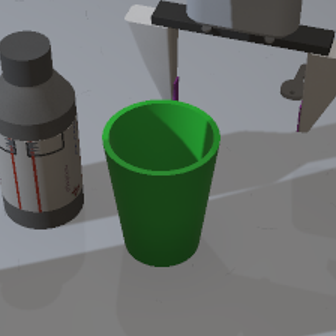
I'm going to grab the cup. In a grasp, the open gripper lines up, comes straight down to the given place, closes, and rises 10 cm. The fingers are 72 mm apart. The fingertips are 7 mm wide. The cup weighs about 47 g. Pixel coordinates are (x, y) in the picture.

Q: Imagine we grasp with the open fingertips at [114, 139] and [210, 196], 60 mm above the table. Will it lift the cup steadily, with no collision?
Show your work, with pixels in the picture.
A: Way in: clear.
The fingers overlap it by 22 mm from their tips.
Width at the pads: 62 mm
Once gripped, the pads press on it about 5° from head-on.
Weight: about 47 g
Center of mass: [161, 192], 2 mm horizontally from the middle of where it's gripped
The pads can hold that.
Answer: Yes.
